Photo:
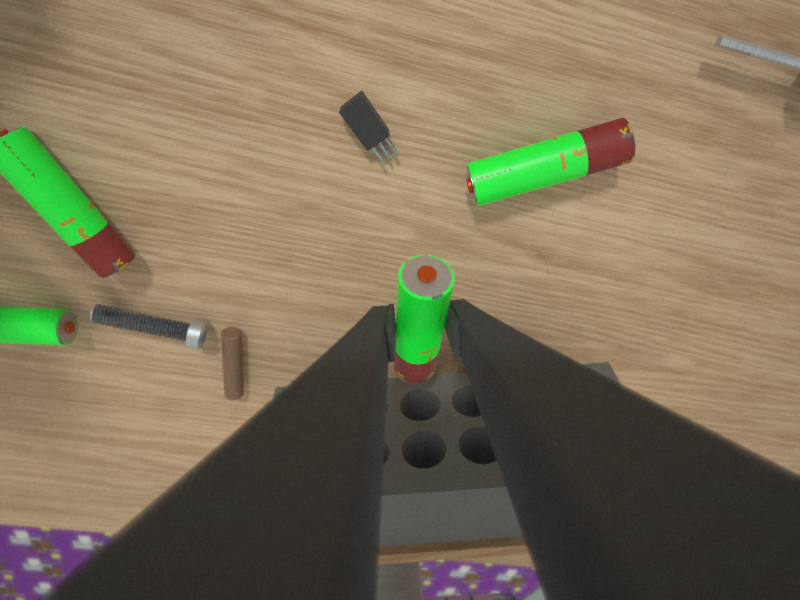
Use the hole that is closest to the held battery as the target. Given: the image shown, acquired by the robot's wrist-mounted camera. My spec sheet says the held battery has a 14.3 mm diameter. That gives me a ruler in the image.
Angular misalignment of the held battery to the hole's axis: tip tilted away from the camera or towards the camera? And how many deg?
19° away
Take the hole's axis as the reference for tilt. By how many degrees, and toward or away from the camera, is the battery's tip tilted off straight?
19 degrees, away from the camera.
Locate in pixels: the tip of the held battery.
(414, 364)
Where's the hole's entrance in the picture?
(419, 404)
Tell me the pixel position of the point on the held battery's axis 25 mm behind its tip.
(419, 326)
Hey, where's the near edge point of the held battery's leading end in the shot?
(415, 383)
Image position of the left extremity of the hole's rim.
(399, 406)
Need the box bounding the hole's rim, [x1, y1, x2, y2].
[399, 389, 440, 421]
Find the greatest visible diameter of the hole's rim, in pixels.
41
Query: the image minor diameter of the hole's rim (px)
31
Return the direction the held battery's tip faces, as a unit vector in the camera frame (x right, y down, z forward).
[-0.04, 0.56, 0.83]
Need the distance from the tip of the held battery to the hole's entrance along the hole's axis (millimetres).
21.1
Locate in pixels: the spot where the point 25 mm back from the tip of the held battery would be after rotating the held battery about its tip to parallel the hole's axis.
(409, 306)
